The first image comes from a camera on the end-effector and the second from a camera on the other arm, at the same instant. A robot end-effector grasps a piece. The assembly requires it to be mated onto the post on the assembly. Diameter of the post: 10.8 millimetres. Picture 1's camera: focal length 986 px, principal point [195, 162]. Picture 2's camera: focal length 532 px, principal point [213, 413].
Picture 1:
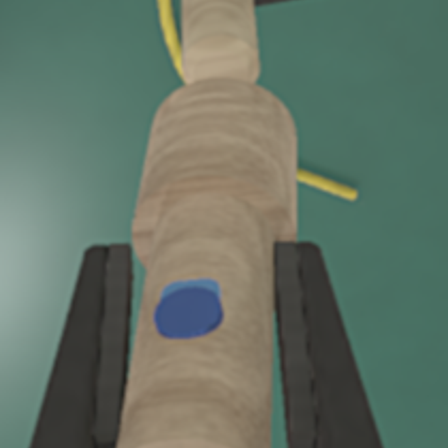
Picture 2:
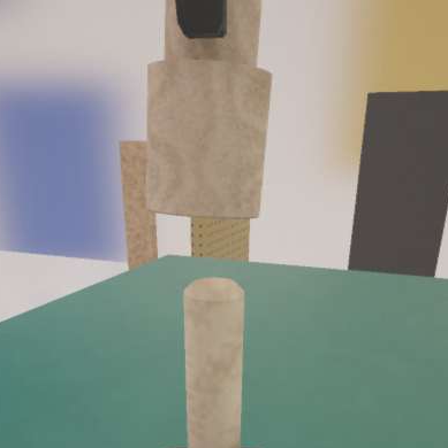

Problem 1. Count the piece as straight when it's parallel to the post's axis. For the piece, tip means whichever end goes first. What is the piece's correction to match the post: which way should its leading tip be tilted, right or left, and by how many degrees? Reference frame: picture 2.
Right, 4 degrees
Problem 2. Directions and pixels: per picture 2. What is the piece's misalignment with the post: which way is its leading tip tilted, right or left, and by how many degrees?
Left, 4 degrees
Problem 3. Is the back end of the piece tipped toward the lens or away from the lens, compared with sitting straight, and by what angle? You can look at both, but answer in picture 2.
Away from the lens, 4°
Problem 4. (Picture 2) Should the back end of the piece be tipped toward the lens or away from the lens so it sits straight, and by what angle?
Toward the lens, 4°
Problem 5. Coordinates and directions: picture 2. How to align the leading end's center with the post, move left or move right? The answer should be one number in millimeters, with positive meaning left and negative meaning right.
-2
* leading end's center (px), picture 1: [223, 137]
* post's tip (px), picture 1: [220, 74]
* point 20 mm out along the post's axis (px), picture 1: [224, 168]
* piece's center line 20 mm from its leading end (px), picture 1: [214, 239]
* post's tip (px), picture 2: [213, 283]
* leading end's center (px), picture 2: [203, 213]
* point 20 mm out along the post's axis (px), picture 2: [213, 158]
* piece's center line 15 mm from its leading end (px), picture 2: [208, 110]
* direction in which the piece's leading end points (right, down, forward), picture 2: [-0.06, 0.91, 0.42]
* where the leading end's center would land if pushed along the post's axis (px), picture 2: [203, 282]
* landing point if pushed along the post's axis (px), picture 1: [221, 85]
